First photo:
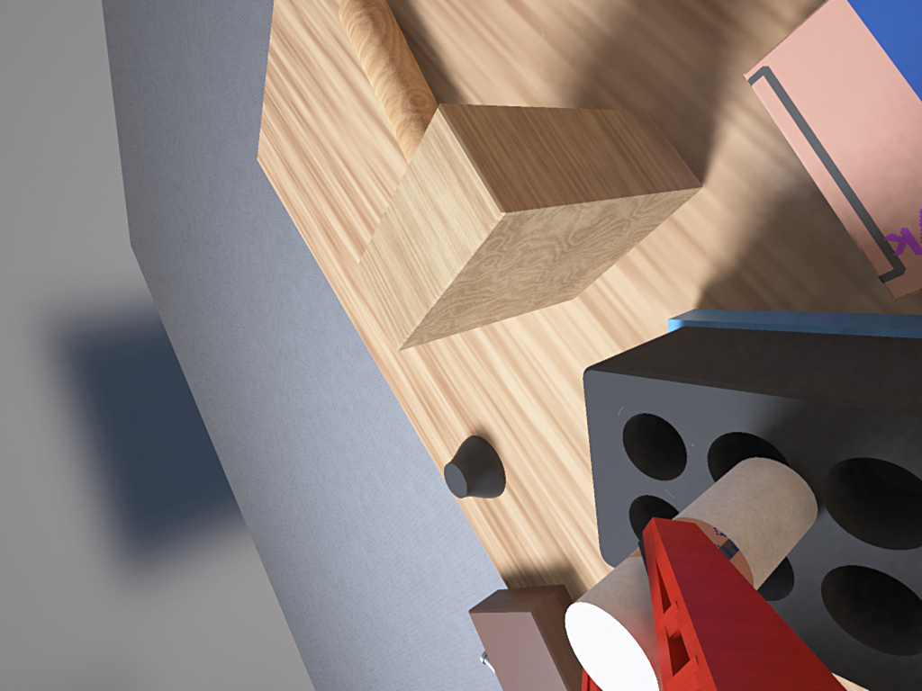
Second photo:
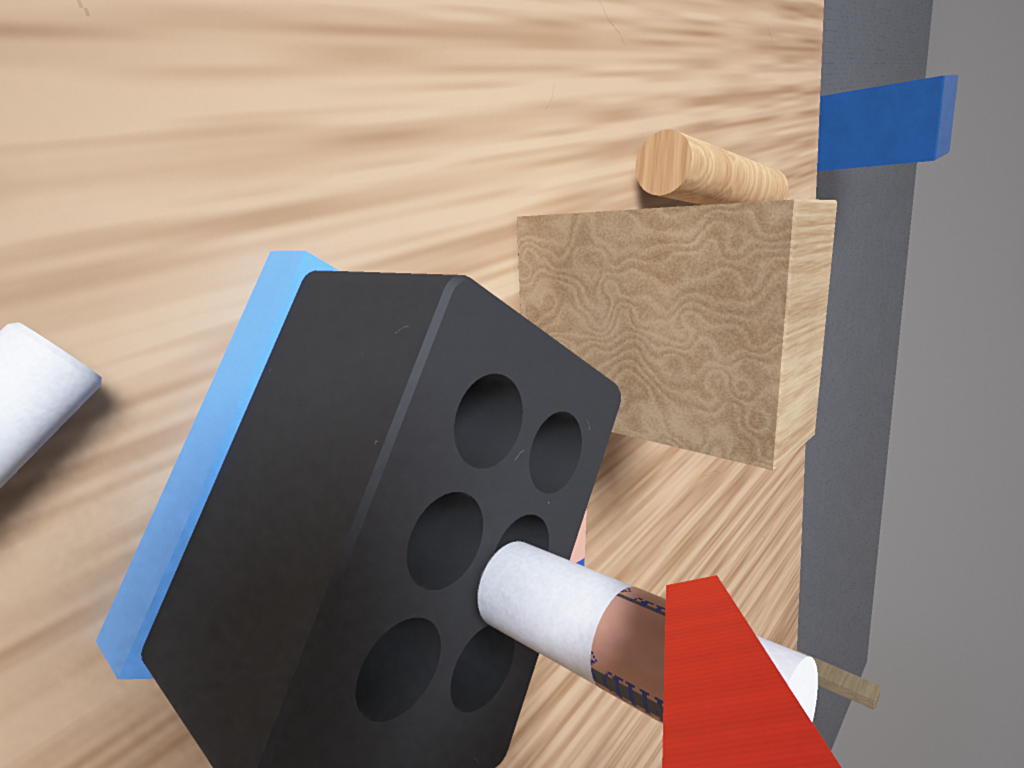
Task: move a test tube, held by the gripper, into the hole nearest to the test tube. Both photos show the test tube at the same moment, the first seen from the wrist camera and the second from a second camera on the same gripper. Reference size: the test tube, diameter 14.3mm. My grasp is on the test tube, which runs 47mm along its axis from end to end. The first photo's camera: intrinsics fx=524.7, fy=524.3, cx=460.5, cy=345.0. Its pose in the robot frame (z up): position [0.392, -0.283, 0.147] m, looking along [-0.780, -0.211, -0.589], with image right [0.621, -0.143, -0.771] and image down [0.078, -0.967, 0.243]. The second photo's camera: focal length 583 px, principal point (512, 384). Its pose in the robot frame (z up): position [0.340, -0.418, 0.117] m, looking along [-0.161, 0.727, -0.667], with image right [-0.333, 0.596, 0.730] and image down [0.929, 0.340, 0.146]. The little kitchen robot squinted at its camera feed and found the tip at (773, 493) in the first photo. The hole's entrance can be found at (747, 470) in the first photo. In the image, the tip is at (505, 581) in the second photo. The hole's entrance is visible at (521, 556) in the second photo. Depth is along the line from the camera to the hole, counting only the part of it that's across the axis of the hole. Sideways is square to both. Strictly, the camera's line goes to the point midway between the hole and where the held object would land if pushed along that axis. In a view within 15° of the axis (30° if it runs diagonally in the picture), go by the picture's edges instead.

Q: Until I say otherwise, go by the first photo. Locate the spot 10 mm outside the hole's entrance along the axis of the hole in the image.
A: (721, 493)

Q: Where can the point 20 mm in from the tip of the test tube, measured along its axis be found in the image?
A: (715, 550)

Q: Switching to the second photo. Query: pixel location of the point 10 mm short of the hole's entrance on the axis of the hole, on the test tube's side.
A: (567, 577)

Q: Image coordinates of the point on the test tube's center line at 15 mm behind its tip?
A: (575, 615)

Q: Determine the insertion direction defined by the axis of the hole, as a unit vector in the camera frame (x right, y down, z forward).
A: [-0.73, -0.15, 0.67]

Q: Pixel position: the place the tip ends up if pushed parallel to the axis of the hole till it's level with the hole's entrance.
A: (503, 580)

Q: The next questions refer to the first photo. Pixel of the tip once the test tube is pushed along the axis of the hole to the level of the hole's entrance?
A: (775, 491)

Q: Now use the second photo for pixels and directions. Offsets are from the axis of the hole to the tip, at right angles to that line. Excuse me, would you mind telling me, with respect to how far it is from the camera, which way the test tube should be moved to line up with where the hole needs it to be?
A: Farther from the camera

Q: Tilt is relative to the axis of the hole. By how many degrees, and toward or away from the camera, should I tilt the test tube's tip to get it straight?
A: 3 degrees, toward the camera.

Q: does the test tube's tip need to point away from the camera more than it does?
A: no
